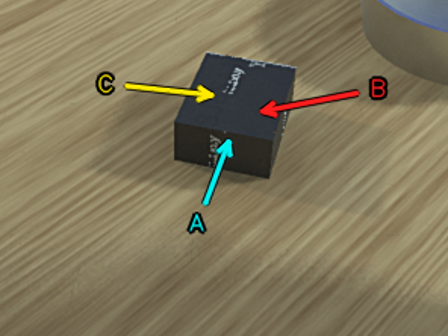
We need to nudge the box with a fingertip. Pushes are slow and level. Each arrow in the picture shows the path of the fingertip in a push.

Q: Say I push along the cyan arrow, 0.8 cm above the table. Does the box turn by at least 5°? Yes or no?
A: No
